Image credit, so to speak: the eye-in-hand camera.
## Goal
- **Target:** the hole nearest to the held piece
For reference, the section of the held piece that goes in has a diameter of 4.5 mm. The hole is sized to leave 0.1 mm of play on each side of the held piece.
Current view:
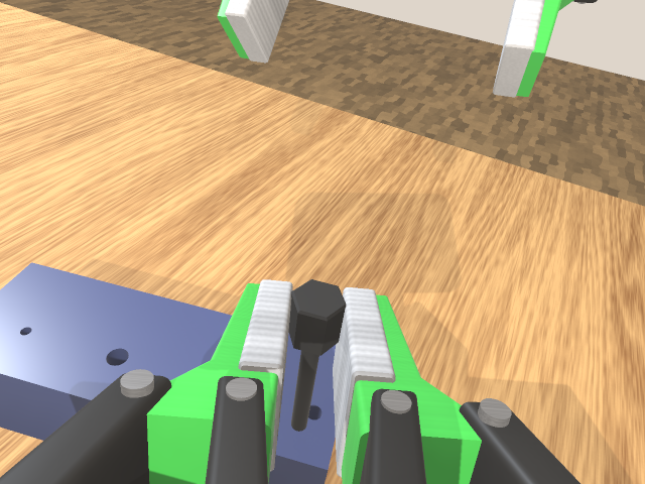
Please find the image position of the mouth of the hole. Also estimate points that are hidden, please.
(314, 412)

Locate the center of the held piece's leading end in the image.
(298, 425)

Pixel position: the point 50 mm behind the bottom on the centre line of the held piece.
(318, 301)

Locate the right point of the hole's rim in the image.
(322, 413)

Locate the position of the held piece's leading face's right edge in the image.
(304, 426)

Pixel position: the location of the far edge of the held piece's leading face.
(299, 419)

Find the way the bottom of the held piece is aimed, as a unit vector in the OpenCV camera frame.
[-0.12, 0.78, 0.62]

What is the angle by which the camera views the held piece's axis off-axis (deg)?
30°

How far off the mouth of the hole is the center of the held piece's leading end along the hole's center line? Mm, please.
6 mm

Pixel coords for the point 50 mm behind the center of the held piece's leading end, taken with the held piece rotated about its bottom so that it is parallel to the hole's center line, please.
(318, 301)

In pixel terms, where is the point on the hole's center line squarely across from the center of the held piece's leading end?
(316, 400)

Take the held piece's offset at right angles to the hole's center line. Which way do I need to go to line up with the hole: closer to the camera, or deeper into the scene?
Deeper into the scene.

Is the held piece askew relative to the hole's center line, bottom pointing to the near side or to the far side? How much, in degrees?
0°

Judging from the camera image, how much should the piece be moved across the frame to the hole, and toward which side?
4 mm toward the right

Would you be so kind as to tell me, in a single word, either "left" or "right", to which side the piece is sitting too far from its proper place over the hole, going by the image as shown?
left

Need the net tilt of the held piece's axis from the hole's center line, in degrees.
0°
